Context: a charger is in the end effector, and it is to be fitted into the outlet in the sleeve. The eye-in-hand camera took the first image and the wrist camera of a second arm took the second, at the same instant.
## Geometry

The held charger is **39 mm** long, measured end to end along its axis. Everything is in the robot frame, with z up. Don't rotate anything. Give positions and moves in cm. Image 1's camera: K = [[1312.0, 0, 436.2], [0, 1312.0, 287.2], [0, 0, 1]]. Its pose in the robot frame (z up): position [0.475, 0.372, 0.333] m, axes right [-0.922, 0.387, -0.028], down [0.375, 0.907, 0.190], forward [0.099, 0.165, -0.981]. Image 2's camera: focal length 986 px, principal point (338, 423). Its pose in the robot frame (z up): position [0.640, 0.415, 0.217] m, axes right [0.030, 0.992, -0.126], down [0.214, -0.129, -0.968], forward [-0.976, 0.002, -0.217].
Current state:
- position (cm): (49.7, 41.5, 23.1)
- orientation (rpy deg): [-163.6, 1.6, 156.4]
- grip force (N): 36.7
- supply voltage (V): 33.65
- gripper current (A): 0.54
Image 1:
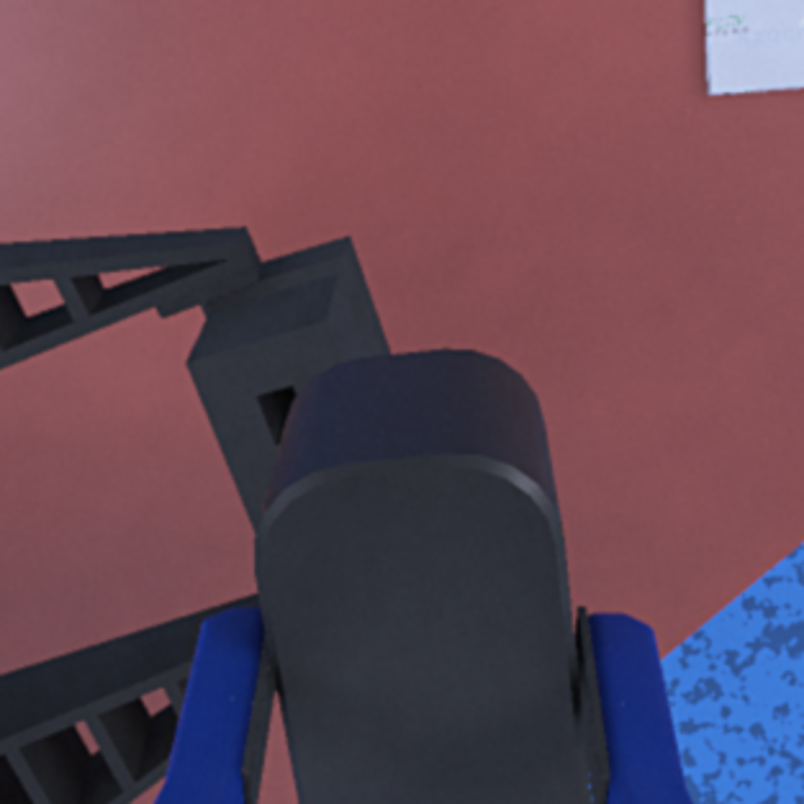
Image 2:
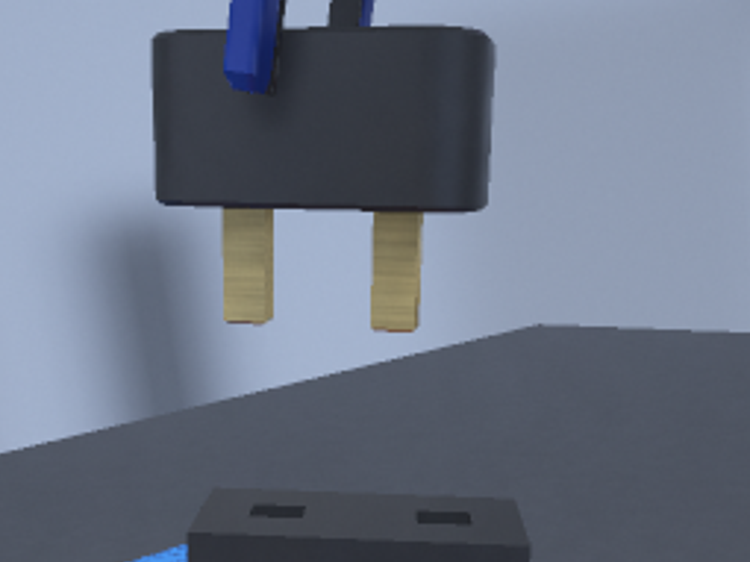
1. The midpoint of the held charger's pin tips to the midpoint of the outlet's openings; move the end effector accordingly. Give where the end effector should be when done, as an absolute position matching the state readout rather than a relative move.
(51.5, 41.7, 20.8)
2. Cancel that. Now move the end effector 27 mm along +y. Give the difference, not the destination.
(0.0, 2.7, 0.0)
